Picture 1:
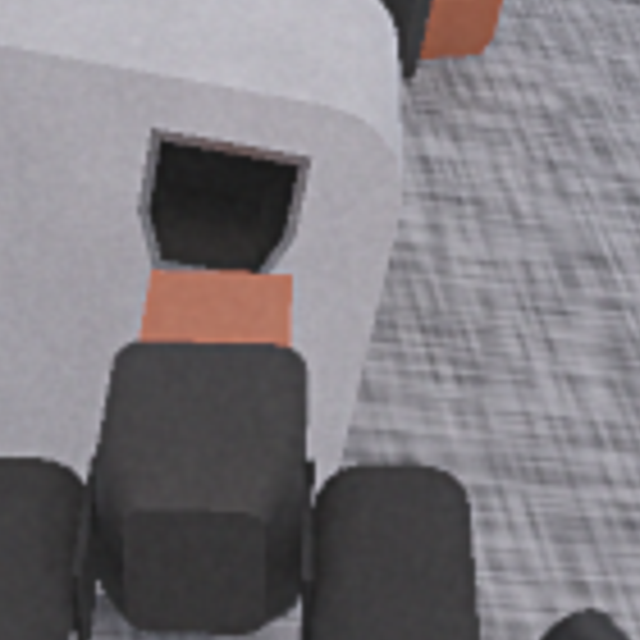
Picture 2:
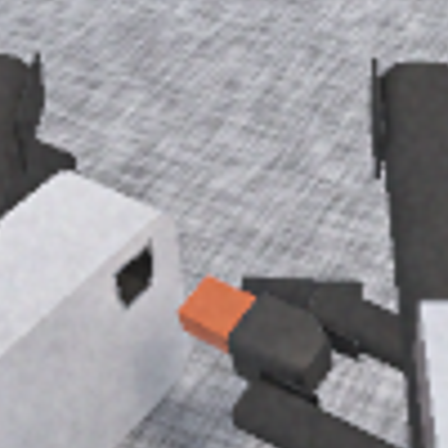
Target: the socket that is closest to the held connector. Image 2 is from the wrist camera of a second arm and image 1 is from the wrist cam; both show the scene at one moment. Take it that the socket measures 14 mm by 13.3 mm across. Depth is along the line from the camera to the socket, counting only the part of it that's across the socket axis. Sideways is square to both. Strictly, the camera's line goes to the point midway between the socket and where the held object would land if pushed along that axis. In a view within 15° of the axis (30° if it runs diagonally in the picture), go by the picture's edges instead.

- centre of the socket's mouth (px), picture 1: x=219, y=211
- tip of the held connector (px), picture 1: x=222, y=329
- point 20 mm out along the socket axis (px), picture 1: x=208, y=312
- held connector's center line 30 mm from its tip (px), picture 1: x=201, y=516
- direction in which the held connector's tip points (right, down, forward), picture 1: [0.03, -0.59, 0.81]
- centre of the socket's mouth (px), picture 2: x=135, y=277
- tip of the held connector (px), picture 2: x=196, y=307
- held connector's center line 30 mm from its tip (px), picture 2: x=292, y=355
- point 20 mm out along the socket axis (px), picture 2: x=196, y=306
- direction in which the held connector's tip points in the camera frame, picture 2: [-0.82, -0.31, 0.48]
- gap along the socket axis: 18 mm
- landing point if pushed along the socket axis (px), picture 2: x=140, y=280
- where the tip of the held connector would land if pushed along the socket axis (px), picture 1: x=231, y=236
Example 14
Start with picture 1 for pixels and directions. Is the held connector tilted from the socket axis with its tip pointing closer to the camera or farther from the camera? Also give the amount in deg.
closer, 0.8°
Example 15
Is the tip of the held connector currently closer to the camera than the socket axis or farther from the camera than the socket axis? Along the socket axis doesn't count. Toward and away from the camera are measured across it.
farther
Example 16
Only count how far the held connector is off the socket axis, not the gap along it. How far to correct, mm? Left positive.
2 mm
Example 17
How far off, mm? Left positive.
-2 mm
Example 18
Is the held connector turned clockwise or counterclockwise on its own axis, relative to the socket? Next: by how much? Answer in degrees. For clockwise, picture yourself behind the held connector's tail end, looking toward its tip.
counterclockwise, 10.1°
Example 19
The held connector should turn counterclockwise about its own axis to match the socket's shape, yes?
no
